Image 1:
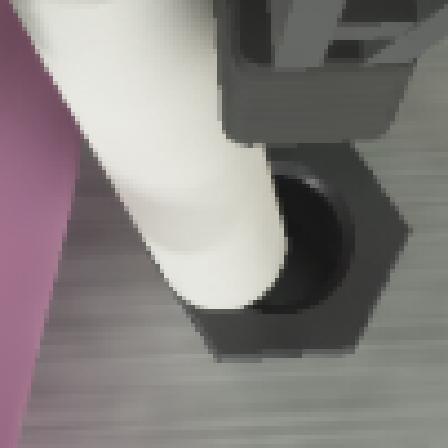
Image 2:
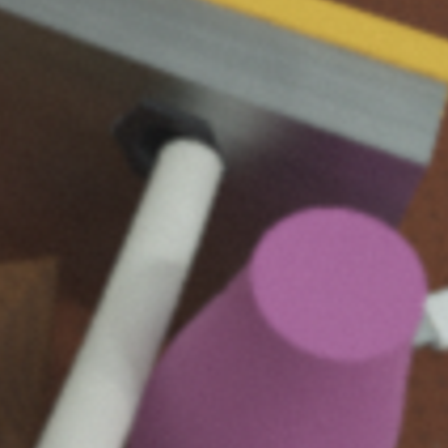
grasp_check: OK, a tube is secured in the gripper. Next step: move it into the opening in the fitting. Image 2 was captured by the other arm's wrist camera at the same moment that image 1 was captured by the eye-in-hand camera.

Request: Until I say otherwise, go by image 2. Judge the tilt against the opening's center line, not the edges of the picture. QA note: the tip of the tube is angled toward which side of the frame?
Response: Left
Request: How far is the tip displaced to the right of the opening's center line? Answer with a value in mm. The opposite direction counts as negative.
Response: +5.9
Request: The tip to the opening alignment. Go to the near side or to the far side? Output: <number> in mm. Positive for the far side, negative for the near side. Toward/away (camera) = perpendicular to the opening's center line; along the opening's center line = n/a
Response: +1.9
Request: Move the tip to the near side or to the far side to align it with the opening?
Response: far side
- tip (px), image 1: (221, 245)
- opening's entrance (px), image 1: (278, 236)
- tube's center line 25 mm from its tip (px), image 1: (201, 194)
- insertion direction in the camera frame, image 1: [-0.02, 0.31, 0.95]
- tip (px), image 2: (191, 162)
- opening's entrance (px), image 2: (166, 152)
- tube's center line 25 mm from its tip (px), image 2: (158, 253)
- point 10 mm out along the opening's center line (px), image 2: (148, 184)
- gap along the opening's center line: 0.9 mm
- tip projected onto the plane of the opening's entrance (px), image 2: (192, 160)
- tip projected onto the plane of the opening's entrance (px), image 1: (220, 246)
